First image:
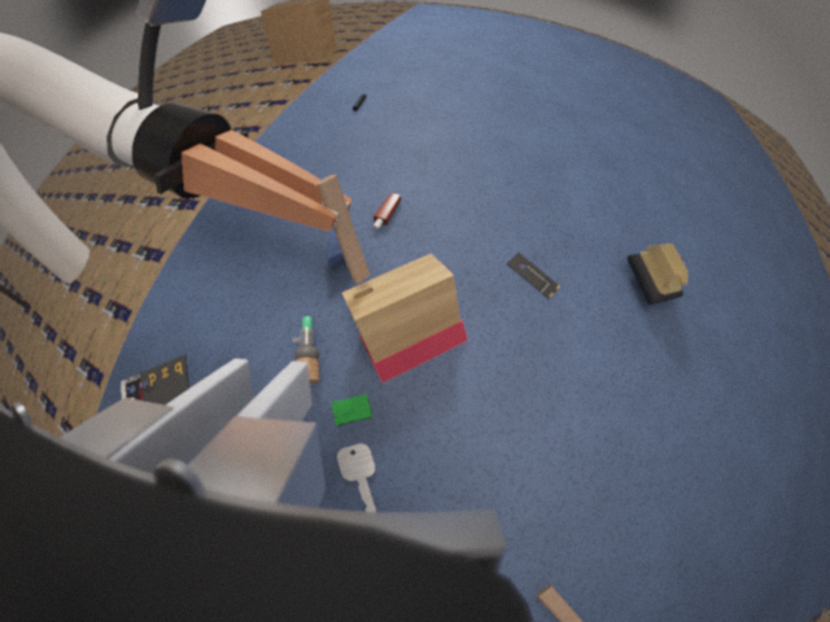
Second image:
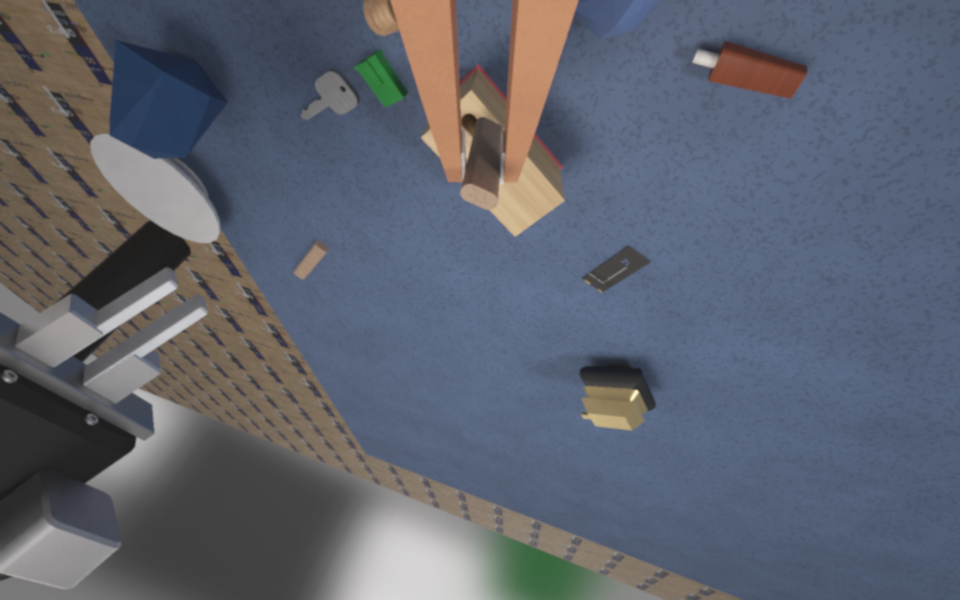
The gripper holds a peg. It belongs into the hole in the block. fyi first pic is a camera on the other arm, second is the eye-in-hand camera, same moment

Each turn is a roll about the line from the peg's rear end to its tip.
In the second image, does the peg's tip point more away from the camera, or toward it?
Away

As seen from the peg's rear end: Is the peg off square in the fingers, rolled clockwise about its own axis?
Yes

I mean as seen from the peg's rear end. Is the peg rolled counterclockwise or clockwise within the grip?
Clockwise

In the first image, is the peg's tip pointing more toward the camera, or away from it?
Away

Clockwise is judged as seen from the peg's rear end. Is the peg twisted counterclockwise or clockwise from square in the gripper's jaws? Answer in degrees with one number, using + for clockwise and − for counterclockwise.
24
